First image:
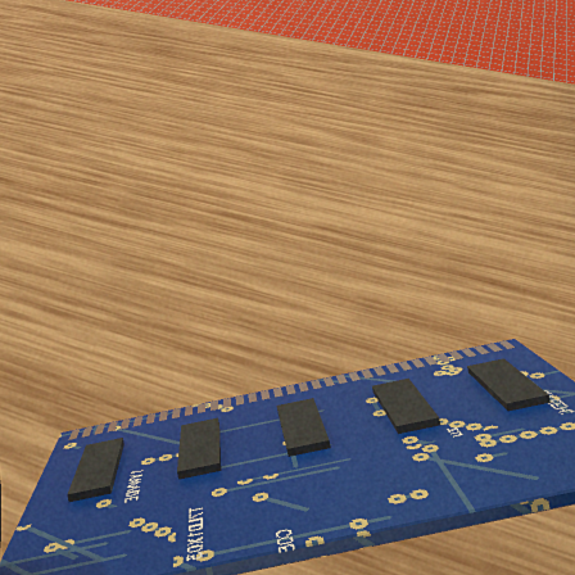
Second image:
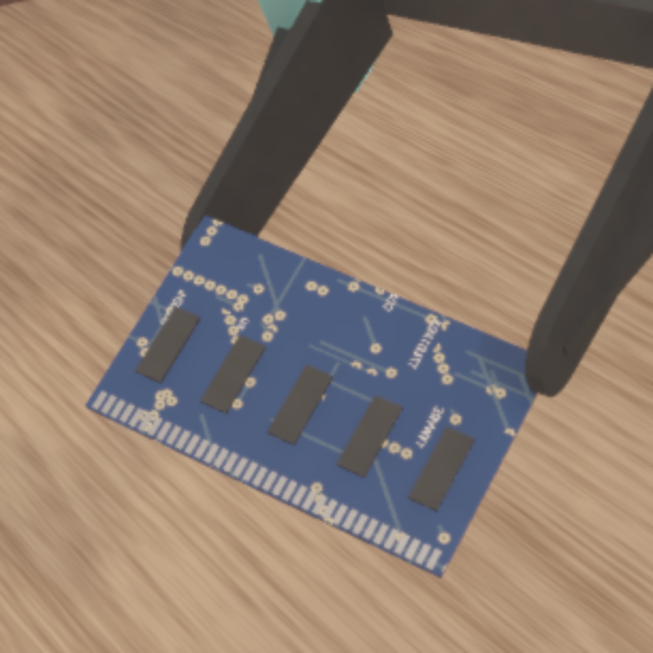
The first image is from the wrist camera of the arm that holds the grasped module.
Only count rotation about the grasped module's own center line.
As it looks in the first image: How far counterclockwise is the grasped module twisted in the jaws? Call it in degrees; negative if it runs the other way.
12
